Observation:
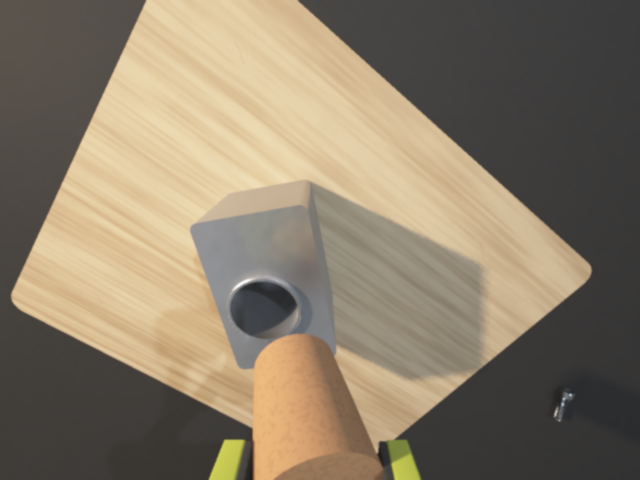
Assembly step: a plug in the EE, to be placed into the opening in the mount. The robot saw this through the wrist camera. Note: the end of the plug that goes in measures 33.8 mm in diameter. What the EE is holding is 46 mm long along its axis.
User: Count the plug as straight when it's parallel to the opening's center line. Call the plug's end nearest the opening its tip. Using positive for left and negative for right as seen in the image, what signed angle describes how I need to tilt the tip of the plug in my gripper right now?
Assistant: -13°
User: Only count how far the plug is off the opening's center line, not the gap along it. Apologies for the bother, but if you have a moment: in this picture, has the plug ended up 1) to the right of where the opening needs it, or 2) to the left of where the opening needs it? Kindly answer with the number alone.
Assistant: 1
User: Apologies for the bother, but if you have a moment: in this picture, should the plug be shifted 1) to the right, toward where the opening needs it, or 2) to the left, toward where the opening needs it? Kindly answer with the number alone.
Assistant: 2
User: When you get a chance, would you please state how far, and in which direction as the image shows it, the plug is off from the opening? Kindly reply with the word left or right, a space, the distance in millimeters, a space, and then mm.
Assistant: right 18 mm
